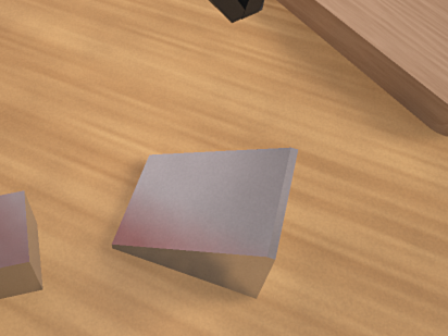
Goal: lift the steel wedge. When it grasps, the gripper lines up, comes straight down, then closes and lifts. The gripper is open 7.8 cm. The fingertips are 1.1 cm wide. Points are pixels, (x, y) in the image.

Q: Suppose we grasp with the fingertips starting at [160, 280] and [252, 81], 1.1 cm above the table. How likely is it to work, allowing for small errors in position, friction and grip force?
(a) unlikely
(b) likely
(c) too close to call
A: b
